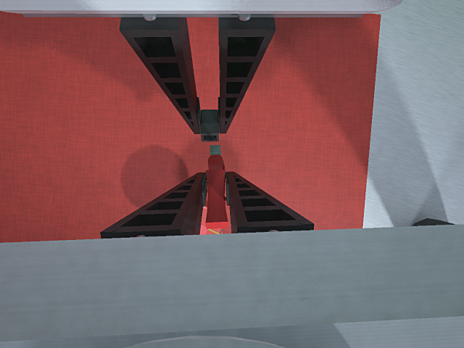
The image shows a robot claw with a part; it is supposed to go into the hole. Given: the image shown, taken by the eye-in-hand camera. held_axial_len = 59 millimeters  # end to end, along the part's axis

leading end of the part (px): [215, 146]
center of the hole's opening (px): [209, 138]
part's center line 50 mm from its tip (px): [216, 211]
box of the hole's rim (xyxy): [203, 135, 216, 140]
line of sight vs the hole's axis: 52 degrees
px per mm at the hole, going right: 1.4
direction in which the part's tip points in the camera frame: [-0.05, -0.84, 0.53]
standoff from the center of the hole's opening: 5 mm
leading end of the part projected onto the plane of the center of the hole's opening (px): [215, 140]
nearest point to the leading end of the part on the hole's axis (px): [210, 144]
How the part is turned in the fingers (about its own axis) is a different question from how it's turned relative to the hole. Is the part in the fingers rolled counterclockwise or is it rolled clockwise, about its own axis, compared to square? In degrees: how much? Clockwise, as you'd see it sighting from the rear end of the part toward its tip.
Can't tell exactly from this view: somewhere between 18 degrees clockwise and 17 degrees counterclockwise. A closer look or another angle would help.
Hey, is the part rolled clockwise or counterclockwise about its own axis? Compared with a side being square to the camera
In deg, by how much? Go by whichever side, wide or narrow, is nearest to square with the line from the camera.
Hard to tell from this view: probably between 12 degrees clockwise and 23 degrees counterclockwise. A closer look or another angle would help.
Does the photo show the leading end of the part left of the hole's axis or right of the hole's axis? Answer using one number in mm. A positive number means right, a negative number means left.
+4
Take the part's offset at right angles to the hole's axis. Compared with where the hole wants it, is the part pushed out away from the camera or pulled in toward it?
Pushed out
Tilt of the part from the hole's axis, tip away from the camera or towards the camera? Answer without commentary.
away
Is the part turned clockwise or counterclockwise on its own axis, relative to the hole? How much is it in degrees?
Unclear from this view: probably between 22 degrees clockwise and 13 degrees counterclockwise. I'd look again from closer, or from another side.
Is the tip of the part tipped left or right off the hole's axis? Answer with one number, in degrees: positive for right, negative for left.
0
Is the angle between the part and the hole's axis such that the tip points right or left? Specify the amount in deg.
0 degrees
